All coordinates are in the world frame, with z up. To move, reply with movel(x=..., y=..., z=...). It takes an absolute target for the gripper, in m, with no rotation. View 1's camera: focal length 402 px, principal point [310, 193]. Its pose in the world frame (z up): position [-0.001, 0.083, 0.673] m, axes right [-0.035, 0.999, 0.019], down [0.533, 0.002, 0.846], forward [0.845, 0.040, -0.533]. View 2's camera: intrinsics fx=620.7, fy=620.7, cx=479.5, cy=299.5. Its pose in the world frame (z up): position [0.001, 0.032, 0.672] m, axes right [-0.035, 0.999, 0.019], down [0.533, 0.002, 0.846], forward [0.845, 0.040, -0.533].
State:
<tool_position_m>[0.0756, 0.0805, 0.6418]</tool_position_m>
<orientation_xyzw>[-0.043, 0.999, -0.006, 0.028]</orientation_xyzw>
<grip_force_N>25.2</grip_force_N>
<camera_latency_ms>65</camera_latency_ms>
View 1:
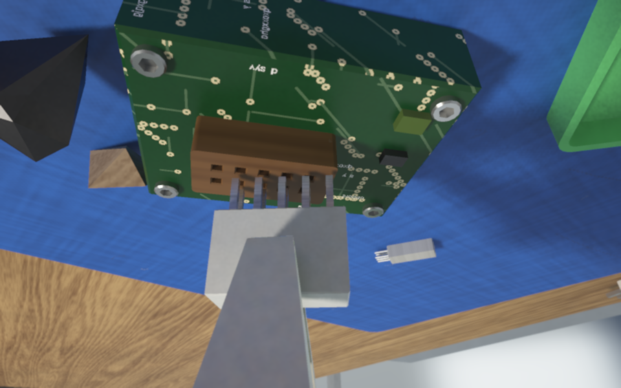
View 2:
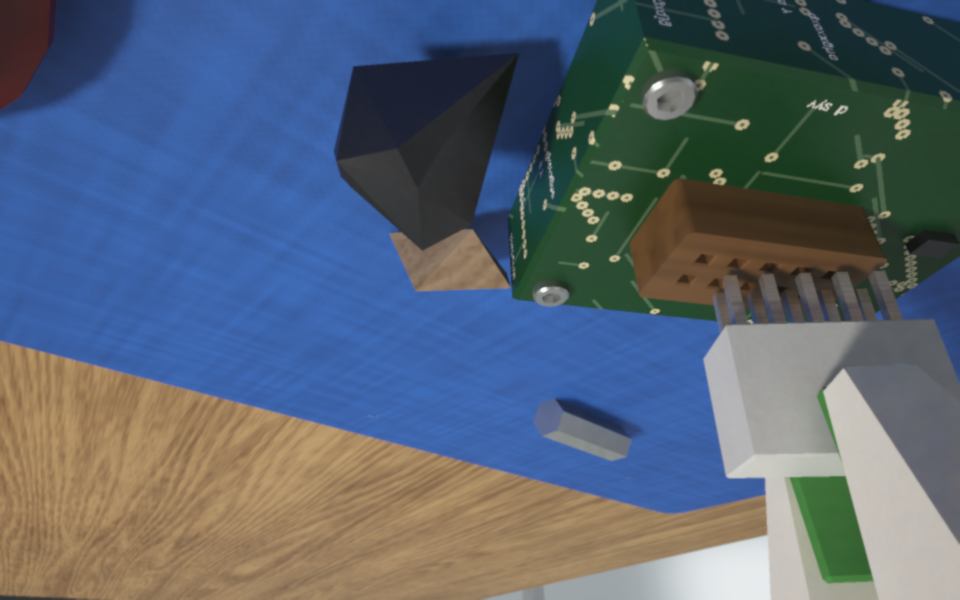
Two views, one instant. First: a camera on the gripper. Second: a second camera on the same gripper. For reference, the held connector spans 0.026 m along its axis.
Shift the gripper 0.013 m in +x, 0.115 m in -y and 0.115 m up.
movel(x=0.0886, y=-0.0345, z=0.7568)
